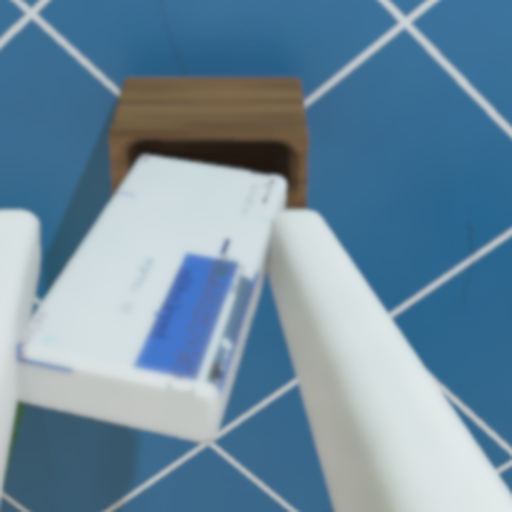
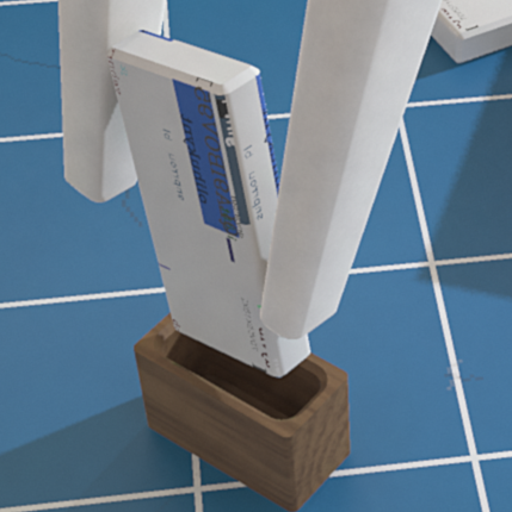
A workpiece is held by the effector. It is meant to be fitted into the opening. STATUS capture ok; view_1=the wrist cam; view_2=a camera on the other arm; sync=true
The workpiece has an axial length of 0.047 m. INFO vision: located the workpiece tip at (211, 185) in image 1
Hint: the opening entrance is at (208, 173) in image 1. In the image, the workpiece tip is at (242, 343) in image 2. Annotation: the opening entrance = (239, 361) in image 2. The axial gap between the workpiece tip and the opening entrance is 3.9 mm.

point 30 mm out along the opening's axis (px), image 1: (199, 301)
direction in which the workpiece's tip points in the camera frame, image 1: [0.26, -0.31, 0.92]
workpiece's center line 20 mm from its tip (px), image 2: (218, 231)
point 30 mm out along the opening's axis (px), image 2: (223, 214)
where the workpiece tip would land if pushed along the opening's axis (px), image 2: (244, 361)
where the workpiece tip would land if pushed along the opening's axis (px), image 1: (211, 171)

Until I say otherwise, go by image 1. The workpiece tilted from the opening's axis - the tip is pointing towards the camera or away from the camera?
away

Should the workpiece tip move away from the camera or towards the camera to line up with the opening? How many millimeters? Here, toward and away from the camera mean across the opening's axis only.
0.4 mm away

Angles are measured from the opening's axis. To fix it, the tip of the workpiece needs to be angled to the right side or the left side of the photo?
It needs to be angled to the left side.

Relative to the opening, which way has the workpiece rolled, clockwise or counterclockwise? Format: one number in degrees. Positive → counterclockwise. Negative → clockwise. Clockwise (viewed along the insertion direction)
-3.6

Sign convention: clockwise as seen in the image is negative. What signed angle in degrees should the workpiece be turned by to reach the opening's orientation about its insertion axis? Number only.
3.6
